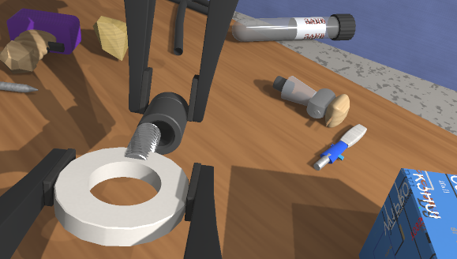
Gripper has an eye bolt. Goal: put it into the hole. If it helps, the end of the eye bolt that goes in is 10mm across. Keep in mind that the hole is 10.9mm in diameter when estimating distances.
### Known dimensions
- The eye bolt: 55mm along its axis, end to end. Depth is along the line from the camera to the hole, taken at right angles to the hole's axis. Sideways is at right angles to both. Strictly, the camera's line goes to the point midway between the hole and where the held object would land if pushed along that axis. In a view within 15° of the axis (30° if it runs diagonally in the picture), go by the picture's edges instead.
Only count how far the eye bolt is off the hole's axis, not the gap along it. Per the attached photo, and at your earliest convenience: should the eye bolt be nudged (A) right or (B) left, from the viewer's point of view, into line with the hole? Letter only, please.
A
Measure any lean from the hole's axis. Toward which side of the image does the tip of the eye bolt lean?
Left
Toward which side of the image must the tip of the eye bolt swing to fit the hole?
Right
